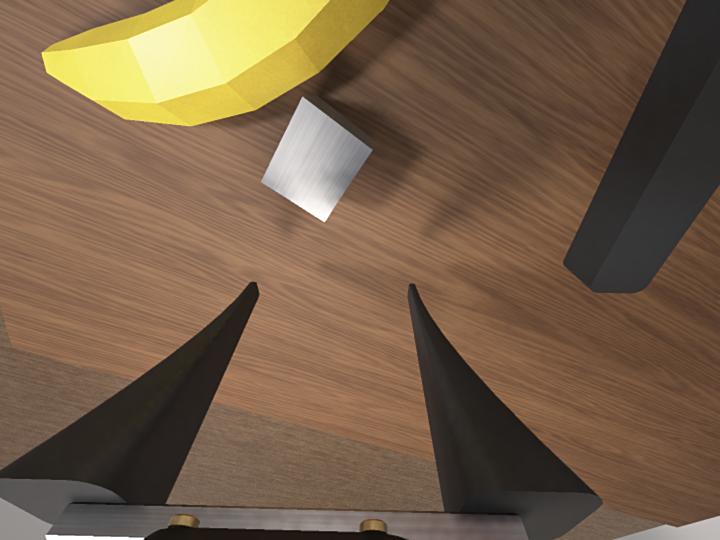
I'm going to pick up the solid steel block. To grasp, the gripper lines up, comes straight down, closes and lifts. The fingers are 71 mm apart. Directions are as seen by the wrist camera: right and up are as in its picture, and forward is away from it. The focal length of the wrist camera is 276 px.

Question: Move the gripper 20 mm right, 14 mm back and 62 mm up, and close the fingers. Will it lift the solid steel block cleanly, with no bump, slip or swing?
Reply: No

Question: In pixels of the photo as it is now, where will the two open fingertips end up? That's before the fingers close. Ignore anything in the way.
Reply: (292, 144) and (460, 145)

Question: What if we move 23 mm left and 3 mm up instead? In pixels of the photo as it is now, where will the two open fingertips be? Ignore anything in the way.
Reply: (209, 282) and (359, 284)
